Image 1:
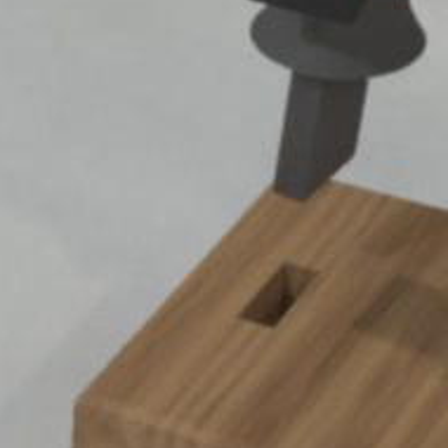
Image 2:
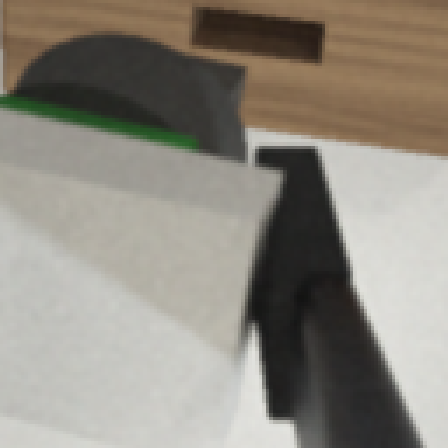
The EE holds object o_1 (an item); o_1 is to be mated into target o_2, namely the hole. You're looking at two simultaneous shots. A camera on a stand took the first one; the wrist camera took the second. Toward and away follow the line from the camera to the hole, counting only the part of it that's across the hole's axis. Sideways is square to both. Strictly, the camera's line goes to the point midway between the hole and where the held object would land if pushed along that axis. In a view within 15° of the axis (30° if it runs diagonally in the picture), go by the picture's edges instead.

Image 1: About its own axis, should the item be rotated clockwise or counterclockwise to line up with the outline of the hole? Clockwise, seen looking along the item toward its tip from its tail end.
Counterclockwise

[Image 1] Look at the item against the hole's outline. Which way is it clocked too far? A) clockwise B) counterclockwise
A
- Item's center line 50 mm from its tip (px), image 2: (45, 244)
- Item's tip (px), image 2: (178, 69)
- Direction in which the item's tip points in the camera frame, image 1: [-0.02, 0.81, 0.58]
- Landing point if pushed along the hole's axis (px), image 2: (210, 21)

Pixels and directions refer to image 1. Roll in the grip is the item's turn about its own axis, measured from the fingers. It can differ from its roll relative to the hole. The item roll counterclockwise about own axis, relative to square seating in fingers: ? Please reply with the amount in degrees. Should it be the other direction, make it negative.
-7
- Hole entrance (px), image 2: (256, 34)

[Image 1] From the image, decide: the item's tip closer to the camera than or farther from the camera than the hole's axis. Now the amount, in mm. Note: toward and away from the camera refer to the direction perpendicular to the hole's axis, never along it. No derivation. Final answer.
Farther, 5.8 mm

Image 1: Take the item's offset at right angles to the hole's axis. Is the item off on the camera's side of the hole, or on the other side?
the other side

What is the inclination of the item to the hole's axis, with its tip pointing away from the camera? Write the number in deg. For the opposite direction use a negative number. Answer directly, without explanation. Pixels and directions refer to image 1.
+1
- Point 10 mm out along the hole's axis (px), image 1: (285, 237)
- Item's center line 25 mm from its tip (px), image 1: (339, 26)
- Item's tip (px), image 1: (313, 175)

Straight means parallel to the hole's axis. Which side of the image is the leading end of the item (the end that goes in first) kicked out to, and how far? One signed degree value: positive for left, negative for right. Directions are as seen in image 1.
3°

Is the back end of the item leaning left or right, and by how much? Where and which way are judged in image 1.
Right, 3°
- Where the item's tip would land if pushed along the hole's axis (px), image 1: (302, 276)
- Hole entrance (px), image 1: (279, 294)

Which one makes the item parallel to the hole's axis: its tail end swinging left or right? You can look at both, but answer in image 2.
Right

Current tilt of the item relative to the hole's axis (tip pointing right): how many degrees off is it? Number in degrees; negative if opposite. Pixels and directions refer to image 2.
+2
